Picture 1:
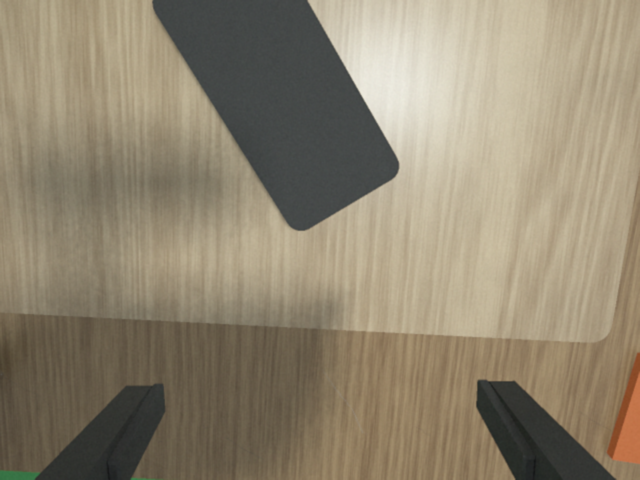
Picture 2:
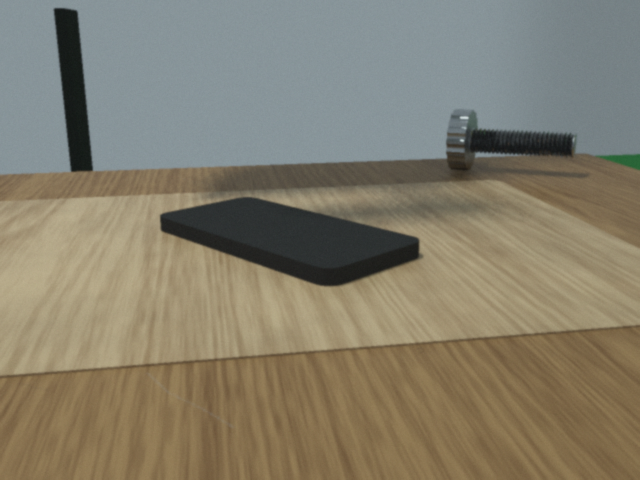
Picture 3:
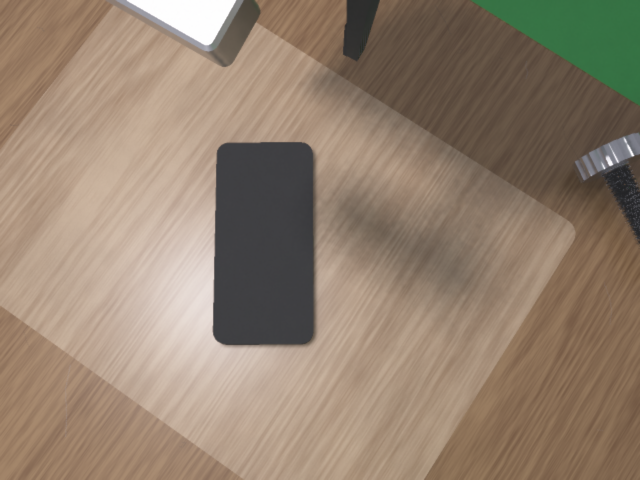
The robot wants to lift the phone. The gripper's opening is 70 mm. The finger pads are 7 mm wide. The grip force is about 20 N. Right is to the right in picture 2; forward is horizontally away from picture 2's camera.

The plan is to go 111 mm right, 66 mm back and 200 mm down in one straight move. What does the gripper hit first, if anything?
The phone
